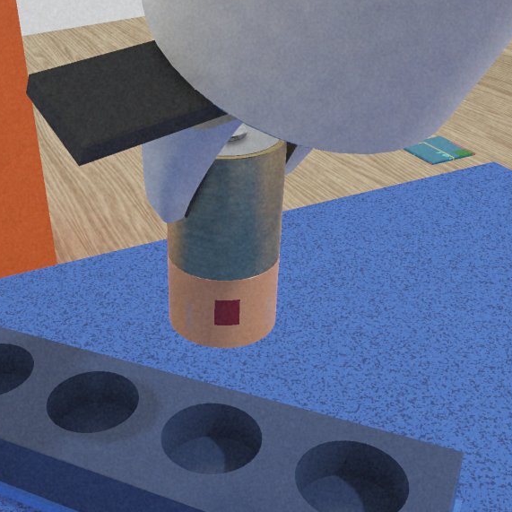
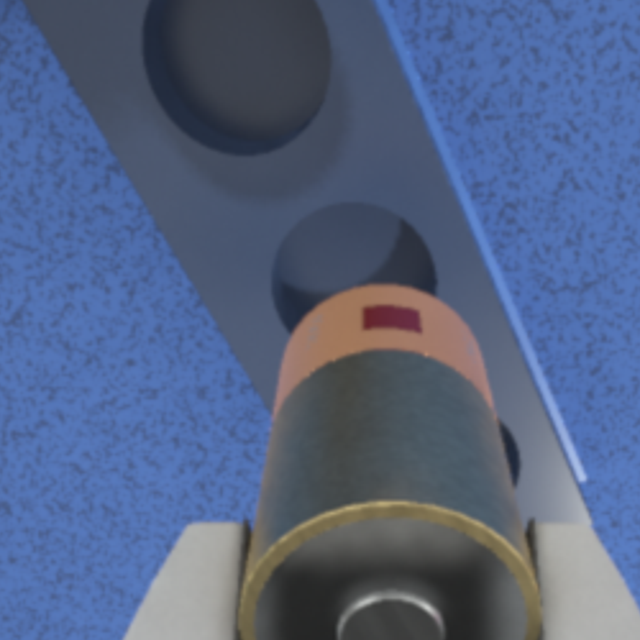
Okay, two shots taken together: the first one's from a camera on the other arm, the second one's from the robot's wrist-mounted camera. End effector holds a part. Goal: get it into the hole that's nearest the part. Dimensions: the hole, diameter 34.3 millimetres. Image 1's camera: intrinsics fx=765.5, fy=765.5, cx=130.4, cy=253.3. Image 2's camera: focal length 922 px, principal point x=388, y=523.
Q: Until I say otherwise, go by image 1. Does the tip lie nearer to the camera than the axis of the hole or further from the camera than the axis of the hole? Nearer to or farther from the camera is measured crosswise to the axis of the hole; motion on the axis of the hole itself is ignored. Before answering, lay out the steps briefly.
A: Image 1: tip at x=221, y=316, hole at x=211, y=436
Image 2: tip at x=382, y=381, hole at x=354, y=287
Let g be the gap along the axis, d the offset away from image 1's camera, and s the offset to the right in image 1
s ≈ 5.0 mm
In image 1 it looks 36.5 mm out along the axis: 0.73 g + 0.69 d - 0.01 s = 36.5
In image 2 it looks 14.3 mm out along the axis: 0.31 g - 0.8 d + 0.52 s = 14.3
Solving: g = 46.8 mm, d = 3.5 mm
=> further
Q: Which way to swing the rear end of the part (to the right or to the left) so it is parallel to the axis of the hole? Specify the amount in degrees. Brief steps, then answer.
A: Tip at x=221, y=316
50 mm back along its center line: x=224, y=170
If it were straight, that would be at x=216, y=169
The difference has a component of 7.9 px to the right
At about 3.6 px/mm, that's 7.9 / 3.6 = 2.2 mm
Its rear end leans asin(2.2 / 50) = 3° that way, so its tip points to the left
=> 3° left
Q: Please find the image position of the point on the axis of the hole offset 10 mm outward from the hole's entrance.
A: x=210, y=414
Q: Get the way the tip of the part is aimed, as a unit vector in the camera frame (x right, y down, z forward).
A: [0.04, 0.86, 0.51]
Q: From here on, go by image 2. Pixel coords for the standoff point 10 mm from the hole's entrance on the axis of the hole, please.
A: x=352, y=303
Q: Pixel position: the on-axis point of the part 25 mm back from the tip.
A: x=385, y=460
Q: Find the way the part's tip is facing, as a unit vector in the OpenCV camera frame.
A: [-0.02, -0.57, 0.82]
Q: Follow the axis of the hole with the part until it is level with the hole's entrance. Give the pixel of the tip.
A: x=383, y=290
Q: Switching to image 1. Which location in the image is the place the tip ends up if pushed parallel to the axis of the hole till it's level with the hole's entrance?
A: x=225, y=429
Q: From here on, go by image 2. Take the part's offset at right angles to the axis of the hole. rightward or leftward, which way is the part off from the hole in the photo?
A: rightward
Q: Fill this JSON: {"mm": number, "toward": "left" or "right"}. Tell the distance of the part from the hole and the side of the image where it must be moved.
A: {"mm": 6.1, "toward": "left"}
